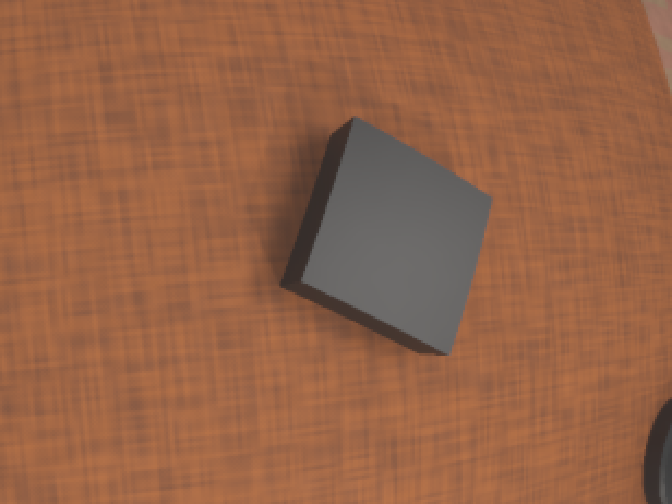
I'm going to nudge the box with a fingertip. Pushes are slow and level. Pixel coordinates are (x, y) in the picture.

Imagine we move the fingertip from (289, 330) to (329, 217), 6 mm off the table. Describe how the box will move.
It slides, and turns clockwise by about 30° (seen from above).

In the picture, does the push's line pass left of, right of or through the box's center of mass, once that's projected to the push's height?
Left of it

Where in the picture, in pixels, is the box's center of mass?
(392, 239)

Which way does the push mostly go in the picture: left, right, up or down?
up
